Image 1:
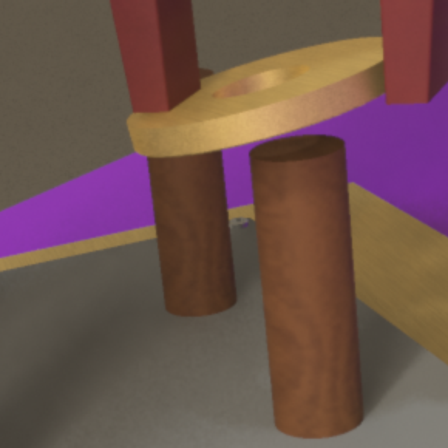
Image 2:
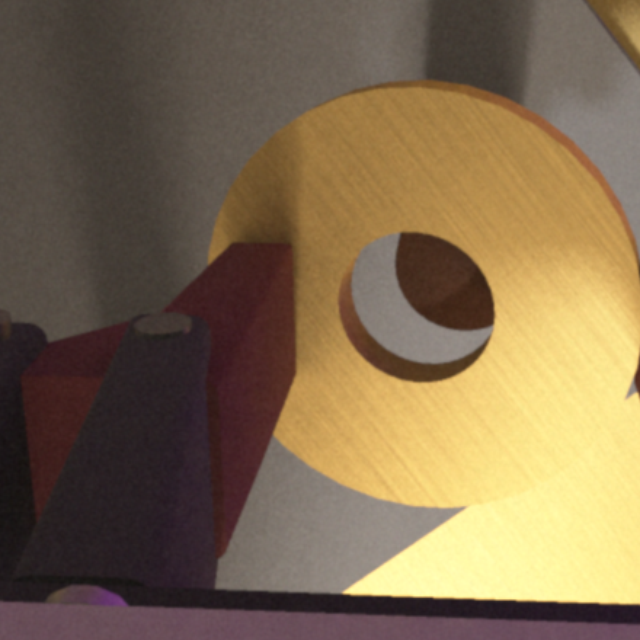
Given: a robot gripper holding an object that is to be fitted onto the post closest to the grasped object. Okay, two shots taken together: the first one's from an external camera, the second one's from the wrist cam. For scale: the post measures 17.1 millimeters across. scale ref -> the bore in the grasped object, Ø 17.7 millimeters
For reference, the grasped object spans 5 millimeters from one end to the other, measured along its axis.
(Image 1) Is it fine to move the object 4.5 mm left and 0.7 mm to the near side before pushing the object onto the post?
Not yet. That move goes the wrong way. Swing the object's back end 9° right and 3° to the near side, pivoting on its leading end. Shift the object 4.5 mm right and 0.7 mm to the near side. Then push it straight on.
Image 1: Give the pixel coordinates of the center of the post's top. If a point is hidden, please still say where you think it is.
[296, 147]
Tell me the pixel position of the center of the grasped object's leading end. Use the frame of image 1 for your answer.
[267, 110]
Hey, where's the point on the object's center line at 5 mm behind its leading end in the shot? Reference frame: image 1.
[260, 83]
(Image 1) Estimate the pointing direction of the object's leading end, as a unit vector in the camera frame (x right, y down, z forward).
[0.30, 0.90, 0.32]
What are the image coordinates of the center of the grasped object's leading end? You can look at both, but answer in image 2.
[425, 292]
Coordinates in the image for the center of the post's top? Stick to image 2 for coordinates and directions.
[465, 265]
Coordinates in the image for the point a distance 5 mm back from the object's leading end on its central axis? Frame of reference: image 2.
[416, 307]
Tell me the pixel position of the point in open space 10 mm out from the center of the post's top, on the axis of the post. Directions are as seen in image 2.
[464, 294]
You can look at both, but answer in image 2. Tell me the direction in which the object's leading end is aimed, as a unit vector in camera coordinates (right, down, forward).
[0.22, -0.26, 0.94]
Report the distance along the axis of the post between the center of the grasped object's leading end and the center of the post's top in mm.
7.2 mm
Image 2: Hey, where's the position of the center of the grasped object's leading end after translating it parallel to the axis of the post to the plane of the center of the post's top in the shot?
[428, 271]
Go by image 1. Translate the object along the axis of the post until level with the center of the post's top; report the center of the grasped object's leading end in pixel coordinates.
[271, 149]
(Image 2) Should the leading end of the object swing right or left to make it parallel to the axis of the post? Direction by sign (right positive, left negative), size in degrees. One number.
-10
